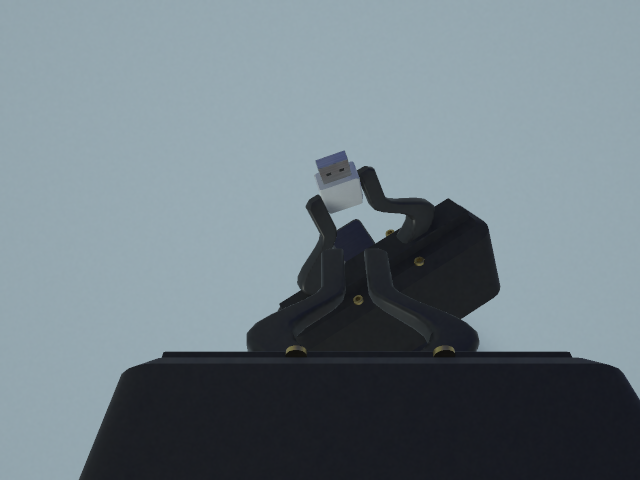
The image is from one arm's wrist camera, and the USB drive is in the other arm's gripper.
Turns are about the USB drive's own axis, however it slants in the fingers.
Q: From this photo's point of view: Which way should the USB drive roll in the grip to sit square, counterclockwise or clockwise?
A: Counterclockwise
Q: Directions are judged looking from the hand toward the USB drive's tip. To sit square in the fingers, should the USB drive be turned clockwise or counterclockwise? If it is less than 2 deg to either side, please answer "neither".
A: Clockwise
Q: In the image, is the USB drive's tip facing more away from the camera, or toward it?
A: Toward
